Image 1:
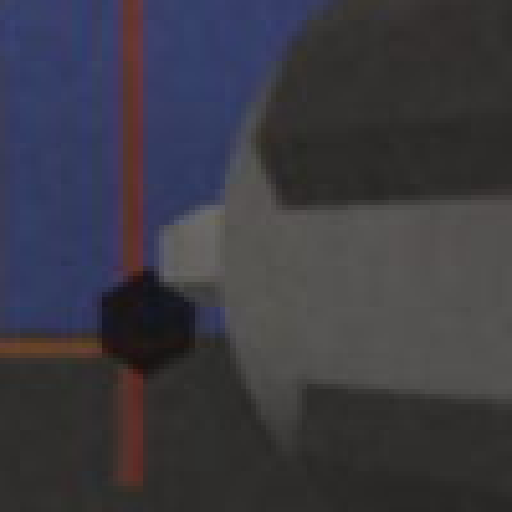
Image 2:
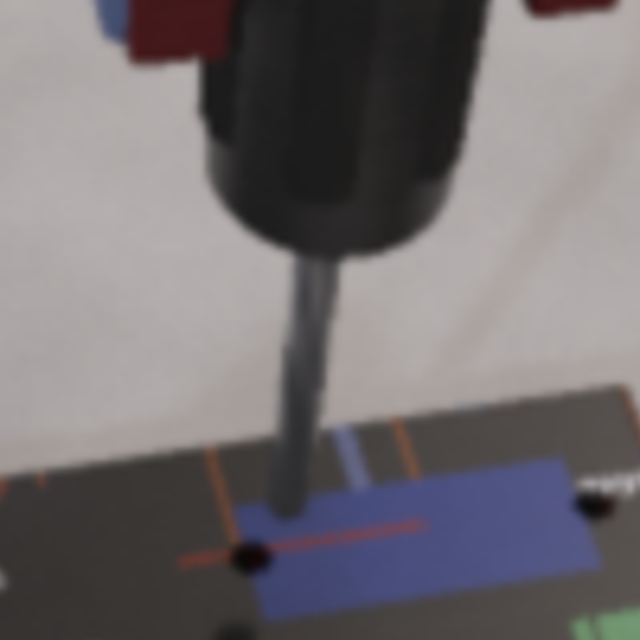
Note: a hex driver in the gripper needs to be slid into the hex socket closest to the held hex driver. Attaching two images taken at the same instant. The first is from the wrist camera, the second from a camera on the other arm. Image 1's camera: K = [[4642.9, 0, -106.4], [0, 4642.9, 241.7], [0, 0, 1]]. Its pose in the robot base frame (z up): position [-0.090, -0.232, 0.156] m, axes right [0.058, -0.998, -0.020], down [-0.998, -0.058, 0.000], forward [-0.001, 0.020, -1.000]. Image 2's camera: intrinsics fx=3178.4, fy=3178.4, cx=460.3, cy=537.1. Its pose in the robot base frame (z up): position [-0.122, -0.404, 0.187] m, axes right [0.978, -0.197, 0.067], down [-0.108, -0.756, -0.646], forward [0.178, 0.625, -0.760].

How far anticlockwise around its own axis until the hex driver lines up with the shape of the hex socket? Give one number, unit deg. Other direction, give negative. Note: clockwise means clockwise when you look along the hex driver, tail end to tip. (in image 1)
0
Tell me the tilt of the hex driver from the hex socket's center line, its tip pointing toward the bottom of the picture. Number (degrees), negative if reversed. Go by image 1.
0
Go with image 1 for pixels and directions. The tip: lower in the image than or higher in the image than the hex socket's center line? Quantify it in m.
0.002 m higher
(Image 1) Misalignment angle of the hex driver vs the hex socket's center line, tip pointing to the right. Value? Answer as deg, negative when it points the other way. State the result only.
-9
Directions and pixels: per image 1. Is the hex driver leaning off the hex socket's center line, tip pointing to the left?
yes
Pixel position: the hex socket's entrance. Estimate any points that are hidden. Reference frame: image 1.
(148, 323)
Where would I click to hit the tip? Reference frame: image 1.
(201, 257)
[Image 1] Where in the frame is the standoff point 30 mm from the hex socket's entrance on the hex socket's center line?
(183, 340)
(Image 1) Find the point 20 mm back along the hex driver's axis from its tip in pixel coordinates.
(333, 254)
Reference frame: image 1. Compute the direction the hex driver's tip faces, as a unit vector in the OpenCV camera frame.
[-0.13, 0.01, 0.99]
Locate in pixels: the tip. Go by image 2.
(287, 505)
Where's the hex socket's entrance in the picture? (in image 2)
(251, 558)
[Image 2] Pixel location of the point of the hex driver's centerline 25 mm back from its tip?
(309, 324)
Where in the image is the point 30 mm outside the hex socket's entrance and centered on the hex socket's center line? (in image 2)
(258, 301)
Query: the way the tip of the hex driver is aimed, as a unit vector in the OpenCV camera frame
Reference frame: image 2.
[-0.11, 0.52, 0.84]
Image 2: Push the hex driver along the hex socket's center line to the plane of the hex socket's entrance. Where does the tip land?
(284, 567)
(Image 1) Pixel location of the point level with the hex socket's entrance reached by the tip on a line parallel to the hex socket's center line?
(191, 256)
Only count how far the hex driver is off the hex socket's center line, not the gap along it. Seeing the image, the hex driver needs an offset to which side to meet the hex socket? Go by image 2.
The left
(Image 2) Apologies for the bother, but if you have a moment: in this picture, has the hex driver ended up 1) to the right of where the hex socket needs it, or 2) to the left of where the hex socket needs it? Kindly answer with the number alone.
1
